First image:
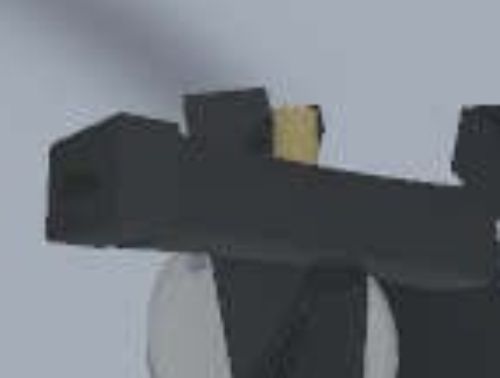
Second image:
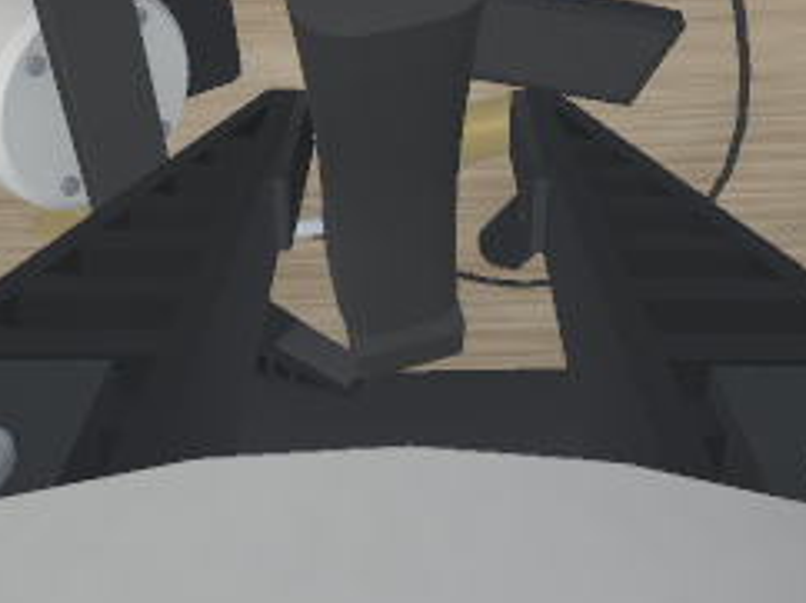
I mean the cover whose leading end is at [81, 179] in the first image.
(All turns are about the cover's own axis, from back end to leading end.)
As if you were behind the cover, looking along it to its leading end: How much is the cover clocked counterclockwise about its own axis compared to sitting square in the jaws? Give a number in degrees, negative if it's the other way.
16
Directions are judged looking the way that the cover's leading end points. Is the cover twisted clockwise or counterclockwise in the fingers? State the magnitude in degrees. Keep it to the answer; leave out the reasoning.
16 degrees counterclockwise
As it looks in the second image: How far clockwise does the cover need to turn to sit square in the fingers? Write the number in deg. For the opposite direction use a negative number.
16
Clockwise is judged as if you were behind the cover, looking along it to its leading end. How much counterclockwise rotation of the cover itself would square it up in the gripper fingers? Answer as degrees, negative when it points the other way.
-16
